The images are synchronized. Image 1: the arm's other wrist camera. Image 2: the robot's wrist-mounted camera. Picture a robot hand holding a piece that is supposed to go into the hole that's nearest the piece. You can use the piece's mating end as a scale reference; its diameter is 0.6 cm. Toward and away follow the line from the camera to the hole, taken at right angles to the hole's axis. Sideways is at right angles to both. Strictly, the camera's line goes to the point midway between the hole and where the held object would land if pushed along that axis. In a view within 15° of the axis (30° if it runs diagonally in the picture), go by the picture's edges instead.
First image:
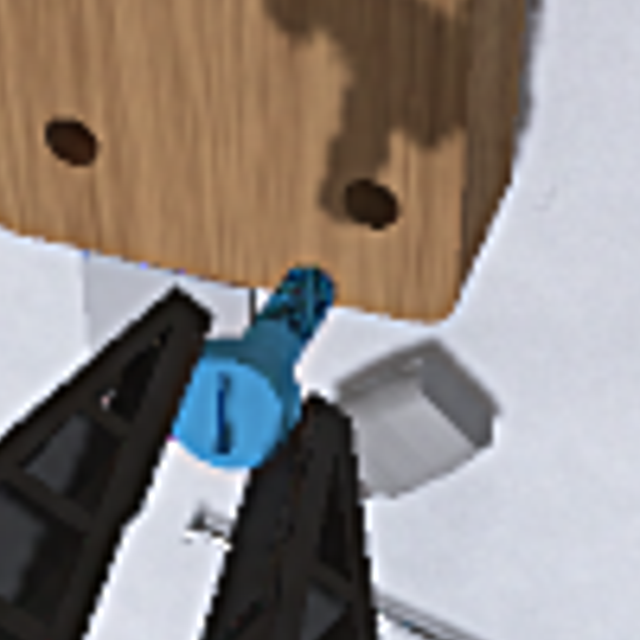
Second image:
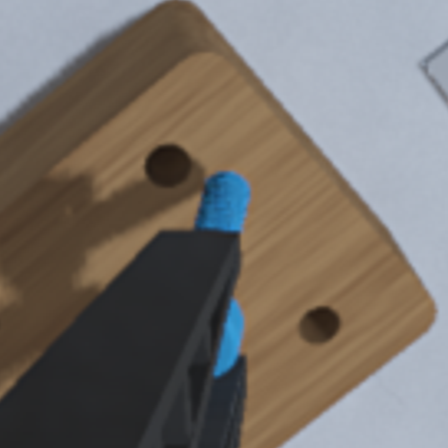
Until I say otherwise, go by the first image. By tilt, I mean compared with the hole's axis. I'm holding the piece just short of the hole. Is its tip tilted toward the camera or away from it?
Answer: Away from the camera.
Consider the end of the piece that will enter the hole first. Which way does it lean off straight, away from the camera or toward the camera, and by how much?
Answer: Away from the camera, 20.1°
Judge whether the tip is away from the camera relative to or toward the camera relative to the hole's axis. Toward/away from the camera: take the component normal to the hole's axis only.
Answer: away
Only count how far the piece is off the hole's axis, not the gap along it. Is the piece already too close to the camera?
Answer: No
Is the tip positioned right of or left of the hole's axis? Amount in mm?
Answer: left, 1 mm
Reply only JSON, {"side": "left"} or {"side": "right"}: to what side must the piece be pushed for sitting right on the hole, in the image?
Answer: {"side": "right"}
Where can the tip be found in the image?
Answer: (309, 290)
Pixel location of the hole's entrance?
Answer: (370, 204)
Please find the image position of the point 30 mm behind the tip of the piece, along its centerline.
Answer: (231, 405)
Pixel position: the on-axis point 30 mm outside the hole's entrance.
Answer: (270, 390)
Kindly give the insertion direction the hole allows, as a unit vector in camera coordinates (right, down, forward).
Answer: [0.28, -0.65, 0.71]
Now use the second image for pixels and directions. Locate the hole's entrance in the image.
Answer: (168, 165)
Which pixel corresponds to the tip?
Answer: (227, 189)
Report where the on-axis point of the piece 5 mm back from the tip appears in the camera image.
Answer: (222, 210)
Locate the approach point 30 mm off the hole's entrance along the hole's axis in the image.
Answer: (207, 270)
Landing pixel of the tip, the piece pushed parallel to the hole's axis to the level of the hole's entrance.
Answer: (214, 159)
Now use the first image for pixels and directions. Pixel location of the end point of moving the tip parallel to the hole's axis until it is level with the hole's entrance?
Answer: (339, 235)
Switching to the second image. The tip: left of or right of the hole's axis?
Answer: right
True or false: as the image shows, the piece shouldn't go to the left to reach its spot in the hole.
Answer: False
